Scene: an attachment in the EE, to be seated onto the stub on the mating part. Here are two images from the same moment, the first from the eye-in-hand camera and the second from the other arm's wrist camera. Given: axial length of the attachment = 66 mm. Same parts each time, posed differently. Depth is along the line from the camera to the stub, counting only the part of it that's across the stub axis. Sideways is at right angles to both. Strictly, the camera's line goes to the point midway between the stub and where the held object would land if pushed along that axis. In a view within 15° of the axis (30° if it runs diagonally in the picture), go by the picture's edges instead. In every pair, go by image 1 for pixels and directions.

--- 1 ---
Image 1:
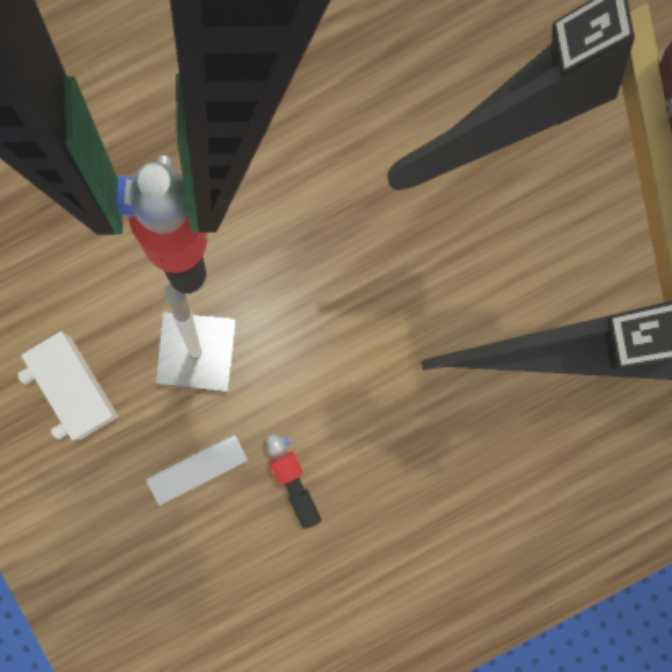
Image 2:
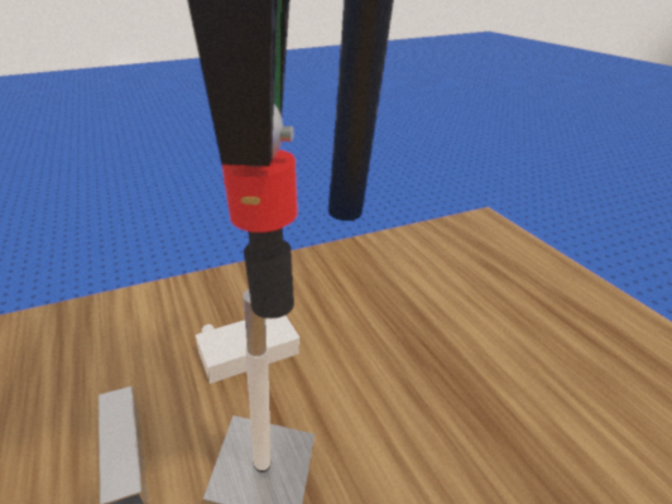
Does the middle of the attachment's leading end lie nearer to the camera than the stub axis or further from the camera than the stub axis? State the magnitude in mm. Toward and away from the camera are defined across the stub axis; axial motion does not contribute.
further, 5.5 mm
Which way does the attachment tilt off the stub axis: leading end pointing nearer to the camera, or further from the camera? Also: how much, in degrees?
further, 4 deg
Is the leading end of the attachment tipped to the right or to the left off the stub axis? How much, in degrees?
right, 2 deg
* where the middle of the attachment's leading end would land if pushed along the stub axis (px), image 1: (187, 274)

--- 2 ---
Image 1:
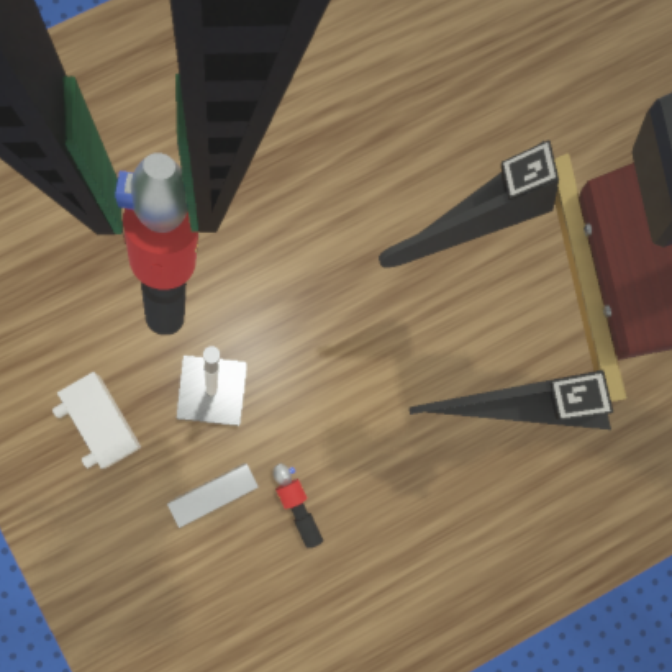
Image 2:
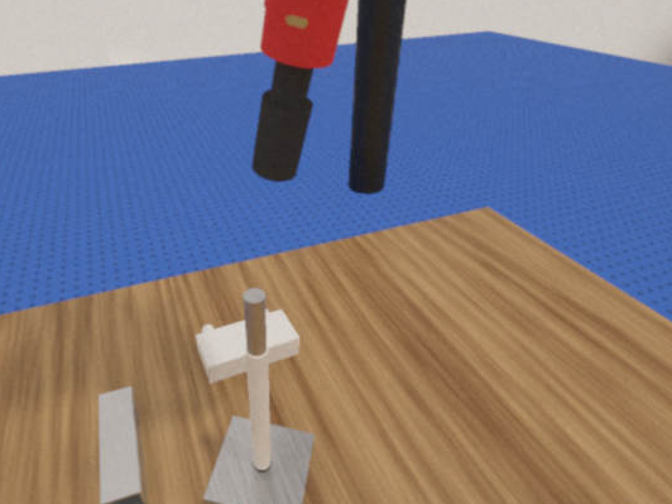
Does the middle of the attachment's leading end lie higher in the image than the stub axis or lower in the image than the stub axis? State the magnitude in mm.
higher, 4.9 mm
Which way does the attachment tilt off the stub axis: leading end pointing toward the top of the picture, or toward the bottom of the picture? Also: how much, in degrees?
down, 11 deg
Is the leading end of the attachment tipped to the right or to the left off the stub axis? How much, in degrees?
left, 5 deg
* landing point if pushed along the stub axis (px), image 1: (174, 344)

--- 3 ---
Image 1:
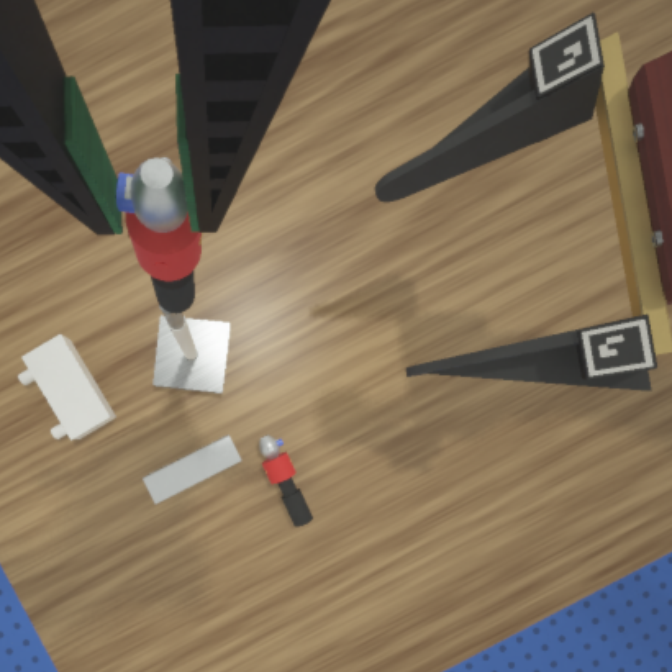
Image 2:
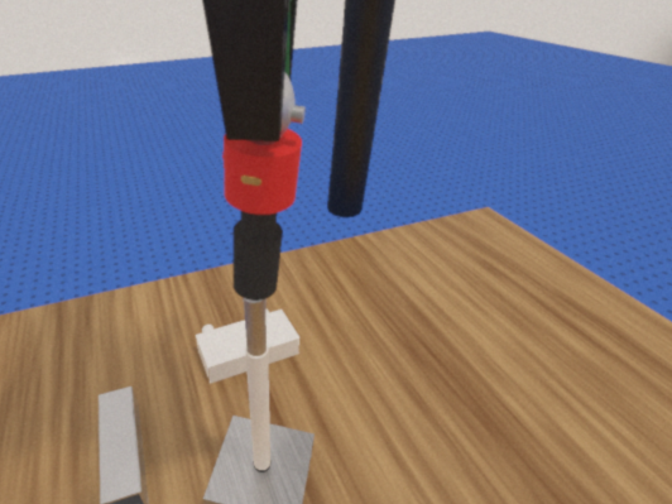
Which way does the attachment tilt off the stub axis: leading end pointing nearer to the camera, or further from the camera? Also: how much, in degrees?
nearer, 3 deg
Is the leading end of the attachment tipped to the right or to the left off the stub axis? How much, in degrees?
left, 4 deg
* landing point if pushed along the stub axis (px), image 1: (177, 301)

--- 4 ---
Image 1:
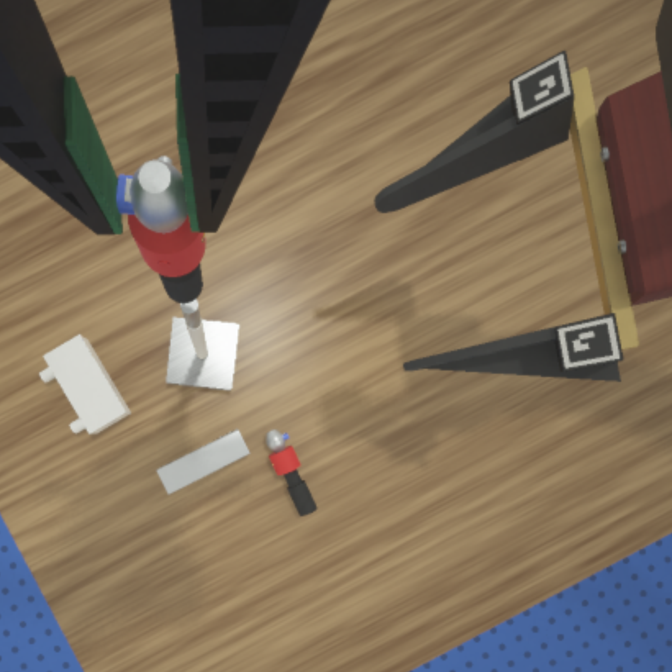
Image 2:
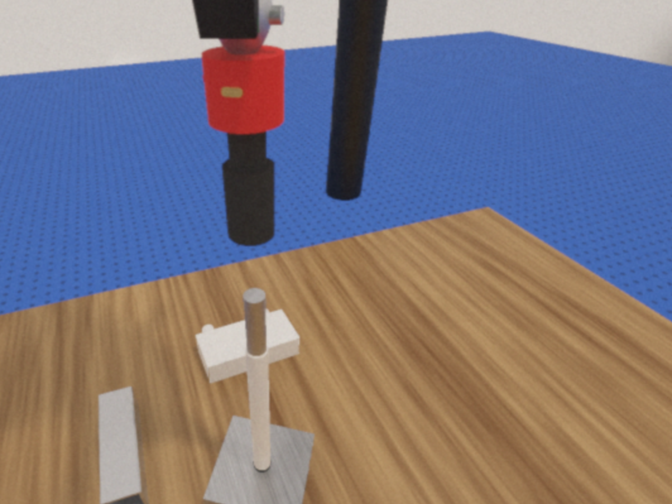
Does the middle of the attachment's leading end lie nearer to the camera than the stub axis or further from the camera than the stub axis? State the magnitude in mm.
0.0 mm
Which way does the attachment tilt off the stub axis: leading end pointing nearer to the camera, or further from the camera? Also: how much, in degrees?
0 deg
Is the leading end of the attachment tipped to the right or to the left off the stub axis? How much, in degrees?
0 deg
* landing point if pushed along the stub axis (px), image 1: (189, 304)

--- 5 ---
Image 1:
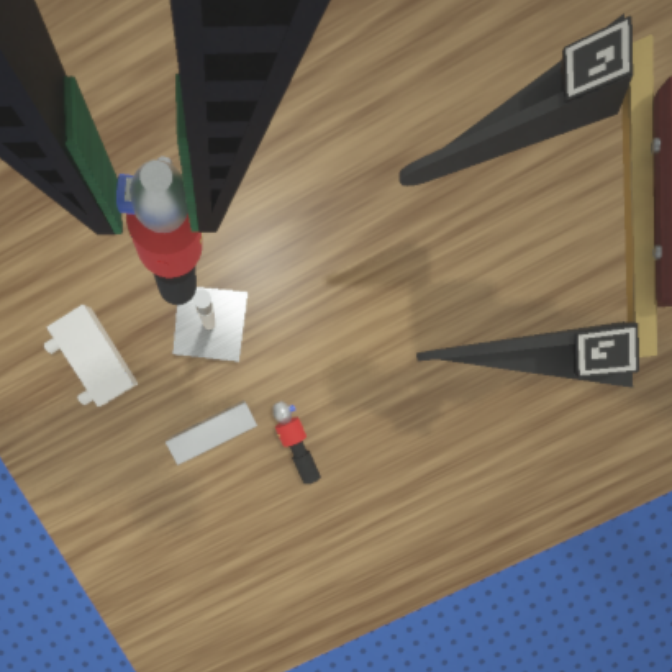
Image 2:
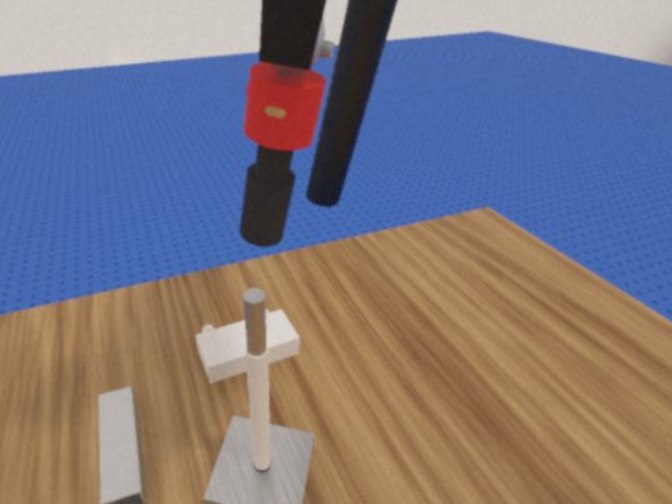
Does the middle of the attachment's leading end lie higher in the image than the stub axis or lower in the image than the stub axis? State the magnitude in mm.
higher, 1.6 mm
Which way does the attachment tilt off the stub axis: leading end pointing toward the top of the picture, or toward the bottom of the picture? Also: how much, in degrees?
down, 10 deg
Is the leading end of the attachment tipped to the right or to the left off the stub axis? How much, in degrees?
left, 2 deg
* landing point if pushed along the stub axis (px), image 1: (182, 294)
